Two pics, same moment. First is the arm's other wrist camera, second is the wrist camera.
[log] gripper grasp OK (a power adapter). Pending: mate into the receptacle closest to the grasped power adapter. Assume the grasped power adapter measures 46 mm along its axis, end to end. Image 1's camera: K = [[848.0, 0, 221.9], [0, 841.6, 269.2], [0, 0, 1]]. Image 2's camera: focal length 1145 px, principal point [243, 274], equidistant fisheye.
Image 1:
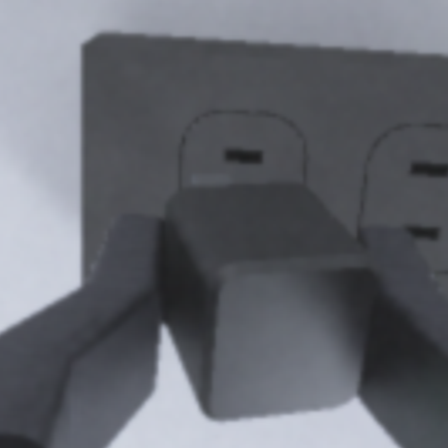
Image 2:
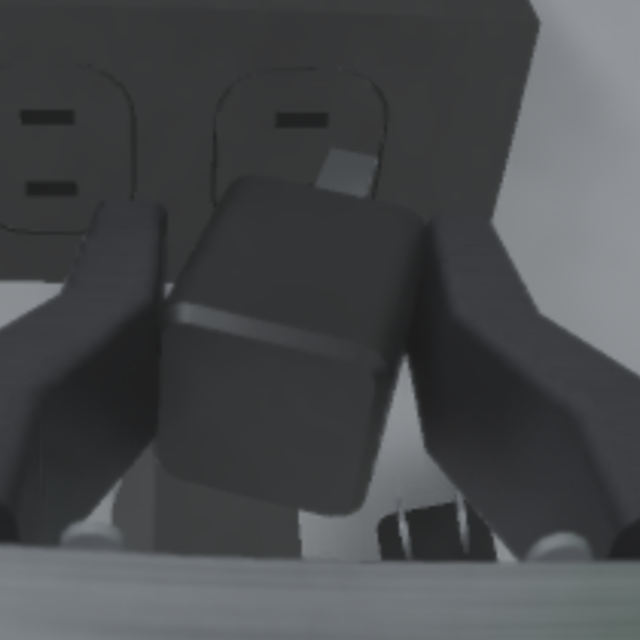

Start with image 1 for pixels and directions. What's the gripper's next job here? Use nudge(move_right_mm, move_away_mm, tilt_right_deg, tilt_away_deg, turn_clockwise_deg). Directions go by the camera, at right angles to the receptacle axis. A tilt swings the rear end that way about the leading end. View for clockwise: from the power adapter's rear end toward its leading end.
nudge(5.7, -1.9, -19, -3, 0)
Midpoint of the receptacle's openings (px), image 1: [241, 188]
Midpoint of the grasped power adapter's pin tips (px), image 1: [206, 209]
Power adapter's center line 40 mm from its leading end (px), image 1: [278, 323]
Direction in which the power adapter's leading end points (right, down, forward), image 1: [-0.27, -0.47, 0.84]
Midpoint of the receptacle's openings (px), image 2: [298, 156]
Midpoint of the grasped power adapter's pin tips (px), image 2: [348, 196]
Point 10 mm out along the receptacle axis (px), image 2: [304, 201]
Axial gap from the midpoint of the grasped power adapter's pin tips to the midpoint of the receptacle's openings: 10.3 mm
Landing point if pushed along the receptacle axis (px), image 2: [339, 150]
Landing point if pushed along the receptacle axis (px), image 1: [210, 192]
